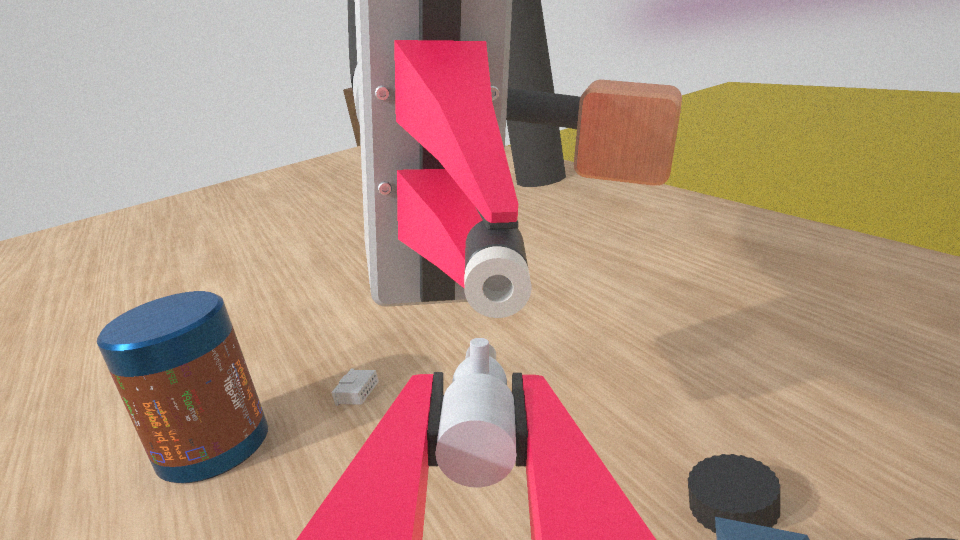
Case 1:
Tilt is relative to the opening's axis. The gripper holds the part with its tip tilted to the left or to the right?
The tip is tilted to the right.

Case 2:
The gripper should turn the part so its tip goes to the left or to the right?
So the tip goes to the left.

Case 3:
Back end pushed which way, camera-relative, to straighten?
Away from the camera.

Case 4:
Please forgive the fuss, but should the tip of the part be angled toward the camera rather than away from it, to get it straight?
Yes

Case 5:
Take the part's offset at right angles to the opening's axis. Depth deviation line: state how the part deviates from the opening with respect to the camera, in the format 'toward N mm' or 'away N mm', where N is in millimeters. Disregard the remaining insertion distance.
away 7.9 mm

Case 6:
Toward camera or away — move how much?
7.9 mm toward the camera.

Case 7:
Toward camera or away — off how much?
7.9 mm away from the camera.

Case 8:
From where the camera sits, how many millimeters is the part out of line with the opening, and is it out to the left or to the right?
3.9 mm, to the left
